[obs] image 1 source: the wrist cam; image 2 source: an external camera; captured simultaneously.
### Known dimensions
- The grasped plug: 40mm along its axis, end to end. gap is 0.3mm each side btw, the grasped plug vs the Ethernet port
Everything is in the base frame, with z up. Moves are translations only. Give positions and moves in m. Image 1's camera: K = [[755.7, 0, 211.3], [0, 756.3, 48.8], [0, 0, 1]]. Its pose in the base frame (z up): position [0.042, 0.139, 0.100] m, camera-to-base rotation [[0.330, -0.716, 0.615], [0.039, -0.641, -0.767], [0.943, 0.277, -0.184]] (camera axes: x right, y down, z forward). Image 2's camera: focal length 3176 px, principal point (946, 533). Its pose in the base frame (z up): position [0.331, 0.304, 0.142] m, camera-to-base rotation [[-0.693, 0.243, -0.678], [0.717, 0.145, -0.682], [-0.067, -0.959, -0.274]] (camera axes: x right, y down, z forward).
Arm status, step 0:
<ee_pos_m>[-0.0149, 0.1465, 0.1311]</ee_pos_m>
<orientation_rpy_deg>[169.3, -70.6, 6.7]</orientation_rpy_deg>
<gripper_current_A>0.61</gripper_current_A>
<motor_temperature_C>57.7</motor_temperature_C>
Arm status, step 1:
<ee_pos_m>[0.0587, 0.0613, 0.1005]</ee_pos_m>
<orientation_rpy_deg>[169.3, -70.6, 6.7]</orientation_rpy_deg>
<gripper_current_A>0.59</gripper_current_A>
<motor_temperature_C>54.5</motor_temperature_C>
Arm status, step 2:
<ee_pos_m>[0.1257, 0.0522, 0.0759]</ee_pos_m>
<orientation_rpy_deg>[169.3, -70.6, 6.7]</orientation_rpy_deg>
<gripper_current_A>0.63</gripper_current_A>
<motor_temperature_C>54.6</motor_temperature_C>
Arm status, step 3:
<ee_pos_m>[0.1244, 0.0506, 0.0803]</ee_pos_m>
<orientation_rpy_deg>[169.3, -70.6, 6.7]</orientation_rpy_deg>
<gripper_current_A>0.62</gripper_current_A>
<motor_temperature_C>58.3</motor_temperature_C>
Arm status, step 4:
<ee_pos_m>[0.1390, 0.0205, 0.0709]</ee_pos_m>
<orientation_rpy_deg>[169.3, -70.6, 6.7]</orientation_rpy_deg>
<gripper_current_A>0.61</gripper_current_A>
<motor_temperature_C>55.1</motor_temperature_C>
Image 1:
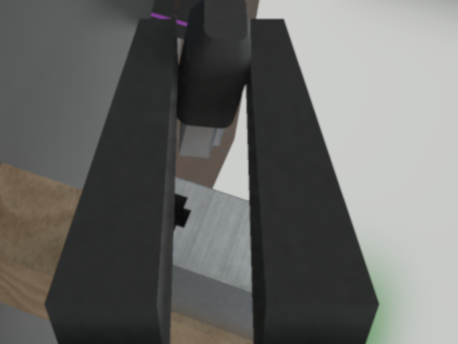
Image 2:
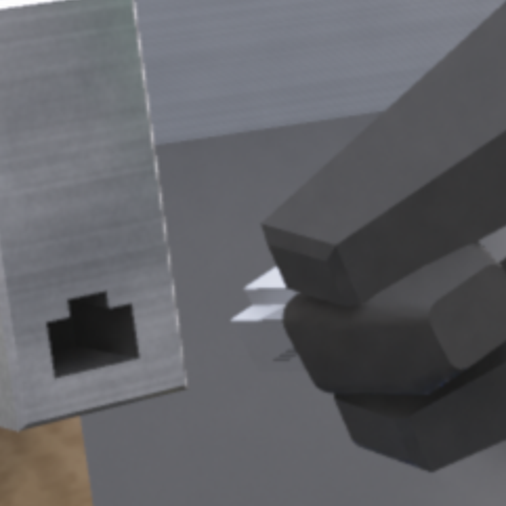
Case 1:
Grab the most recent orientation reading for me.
[169.3, -70.6, 6.7]
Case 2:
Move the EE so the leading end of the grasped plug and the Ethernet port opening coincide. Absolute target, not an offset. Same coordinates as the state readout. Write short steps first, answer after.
Now at [0.1390, 0.0205, 0.0709]
Move by [0.0004, -0.0414, -0.0068]
x: 0.1390 + 0.0004 = 0.1394
y: 0.0205 - 0.0414 = -0.0209
z: 0.0709 - 0.0068 = 0.0641
=> [0.1394, -0.0209, 0.0641]
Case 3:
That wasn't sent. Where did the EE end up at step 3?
[0.1244, 0.0506, 0.0803]
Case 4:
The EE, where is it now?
[0.1390, 0.0205, 0.0709]
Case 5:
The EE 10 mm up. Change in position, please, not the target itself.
[0.0000, 0.0000, 0.0100]
